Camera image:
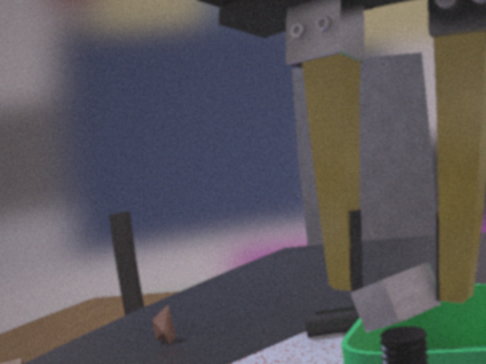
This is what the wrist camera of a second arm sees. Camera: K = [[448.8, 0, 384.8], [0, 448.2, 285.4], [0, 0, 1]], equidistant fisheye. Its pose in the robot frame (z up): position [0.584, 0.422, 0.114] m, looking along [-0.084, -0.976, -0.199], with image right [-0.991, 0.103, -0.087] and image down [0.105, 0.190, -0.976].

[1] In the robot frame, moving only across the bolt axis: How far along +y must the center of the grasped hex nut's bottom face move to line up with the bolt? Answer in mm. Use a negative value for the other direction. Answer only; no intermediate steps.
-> 1

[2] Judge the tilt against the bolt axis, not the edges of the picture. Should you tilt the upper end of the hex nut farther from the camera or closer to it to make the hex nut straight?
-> closer

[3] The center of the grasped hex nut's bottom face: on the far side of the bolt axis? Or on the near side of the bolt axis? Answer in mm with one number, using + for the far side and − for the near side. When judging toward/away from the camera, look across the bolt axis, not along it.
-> 1

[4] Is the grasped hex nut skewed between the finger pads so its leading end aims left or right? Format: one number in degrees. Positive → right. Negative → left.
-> 24

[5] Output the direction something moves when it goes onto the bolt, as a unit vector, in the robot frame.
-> [0.00, 0.00, -1.00]

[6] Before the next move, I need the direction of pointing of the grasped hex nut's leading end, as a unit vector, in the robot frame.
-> [-0.27, 0.21, -0.94]

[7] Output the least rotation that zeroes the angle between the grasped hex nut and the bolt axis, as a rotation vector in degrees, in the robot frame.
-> [-12, -16, 0]

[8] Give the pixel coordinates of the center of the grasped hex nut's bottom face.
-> (406, 315)

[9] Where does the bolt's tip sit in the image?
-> (402, 332)

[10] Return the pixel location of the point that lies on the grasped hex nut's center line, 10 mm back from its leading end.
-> (391, 277)

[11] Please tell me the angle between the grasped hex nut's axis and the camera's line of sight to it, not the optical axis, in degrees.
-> 85°

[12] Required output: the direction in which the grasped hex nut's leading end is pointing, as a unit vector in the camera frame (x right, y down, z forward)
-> [0.37, 0.93, 0.00]

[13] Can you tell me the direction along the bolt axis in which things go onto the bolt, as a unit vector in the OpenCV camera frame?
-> [0.09, 0.98, 0.20]

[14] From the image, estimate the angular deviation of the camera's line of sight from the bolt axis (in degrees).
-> 72°

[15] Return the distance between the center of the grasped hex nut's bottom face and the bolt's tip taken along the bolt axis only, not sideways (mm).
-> 4 mm

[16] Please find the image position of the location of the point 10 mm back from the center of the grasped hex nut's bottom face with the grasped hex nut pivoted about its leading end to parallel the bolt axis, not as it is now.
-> (403, 275)

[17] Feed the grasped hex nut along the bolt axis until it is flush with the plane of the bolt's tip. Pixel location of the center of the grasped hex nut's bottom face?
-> (407, 330)

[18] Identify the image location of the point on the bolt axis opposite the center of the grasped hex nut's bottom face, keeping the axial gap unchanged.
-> (401, 317)
